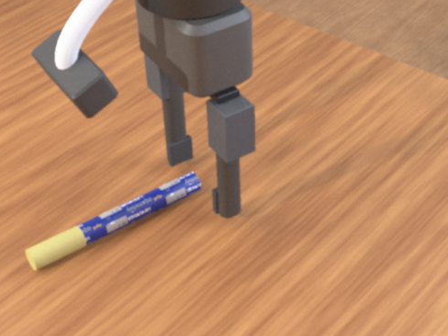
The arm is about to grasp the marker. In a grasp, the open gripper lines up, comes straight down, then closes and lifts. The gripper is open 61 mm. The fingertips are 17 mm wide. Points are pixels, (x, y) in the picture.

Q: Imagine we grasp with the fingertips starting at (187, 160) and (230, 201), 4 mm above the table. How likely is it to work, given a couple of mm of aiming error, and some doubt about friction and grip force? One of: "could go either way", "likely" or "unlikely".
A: could go either way
